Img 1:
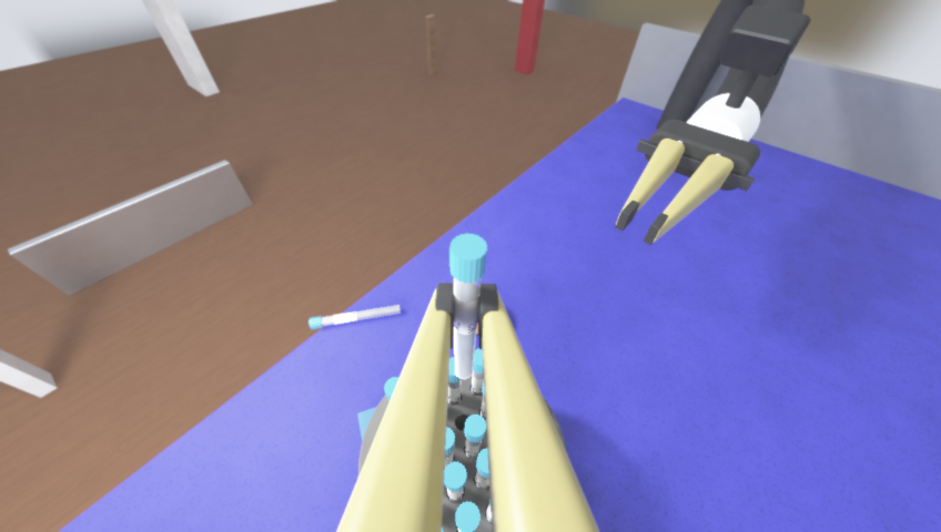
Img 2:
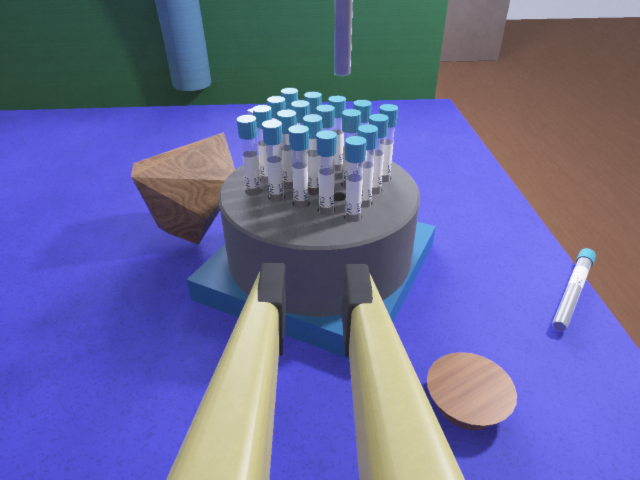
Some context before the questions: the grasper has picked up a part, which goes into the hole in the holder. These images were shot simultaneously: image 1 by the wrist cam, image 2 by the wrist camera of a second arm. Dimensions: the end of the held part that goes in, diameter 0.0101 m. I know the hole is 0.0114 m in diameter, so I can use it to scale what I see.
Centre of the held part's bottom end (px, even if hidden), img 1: (464, 371)
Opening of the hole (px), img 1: (462, 422)
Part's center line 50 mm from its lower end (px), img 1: (465, 323)
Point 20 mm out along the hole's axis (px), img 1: (463, 413)
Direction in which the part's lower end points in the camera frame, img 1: [-0.03, 0.65, 0.76]
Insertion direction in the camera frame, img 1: [-0.03, 0.65, 0.76]
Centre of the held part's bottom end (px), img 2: (342, 73)
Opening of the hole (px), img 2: (338, 196)
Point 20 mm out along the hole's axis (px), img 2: (338, 171)
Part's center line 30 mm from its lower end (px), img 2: (343, 20)
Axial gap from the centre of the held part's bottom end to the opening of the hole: 86 mm
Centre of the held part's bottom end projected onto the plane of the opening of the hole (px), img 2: (339, 196)
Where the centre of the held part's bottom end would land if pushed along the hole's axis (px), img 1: (462, 421)
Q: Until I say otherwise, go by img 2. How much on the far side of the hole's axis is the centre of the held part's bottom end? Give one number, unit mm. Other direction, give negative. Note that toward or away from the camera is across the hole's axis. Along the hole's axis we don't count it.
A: 0
